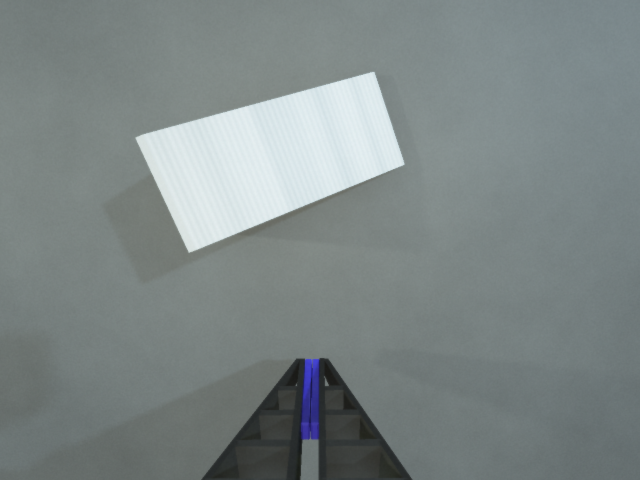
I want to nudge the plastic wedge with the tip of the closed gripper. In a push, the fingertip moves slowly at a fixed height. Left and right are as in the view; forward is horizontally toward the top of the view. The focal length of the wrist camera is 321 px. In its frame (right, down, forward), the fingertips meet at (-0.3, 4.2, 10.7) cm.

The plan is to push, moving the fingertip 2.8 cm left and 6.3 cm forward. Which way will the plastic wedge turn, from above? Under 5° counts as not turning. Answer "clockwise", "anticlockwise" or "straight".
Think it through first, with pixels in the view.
The push goes from (312, 365) to (219, 172).
In the view, it goes mostly up.
The center of mass is at (265, 165).
The push's line passes left of the center of mass.
Pushing up, left of the center of mass, turns it clockwise.
Answer: clockwise

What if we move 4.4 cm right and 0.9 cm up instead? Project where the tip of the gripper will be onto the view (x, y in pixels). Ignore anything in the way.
(454, 382)

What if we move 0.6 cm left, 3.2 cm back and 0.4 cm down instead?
(296, 439)

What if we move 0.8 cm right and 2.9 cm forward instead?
(335, 283)

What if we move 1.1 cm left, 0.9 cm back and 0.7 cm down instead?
(282, 377)

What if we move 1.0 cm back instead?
(312, 392)

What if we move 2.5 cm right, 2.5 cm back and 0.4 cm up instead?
(386, 441)
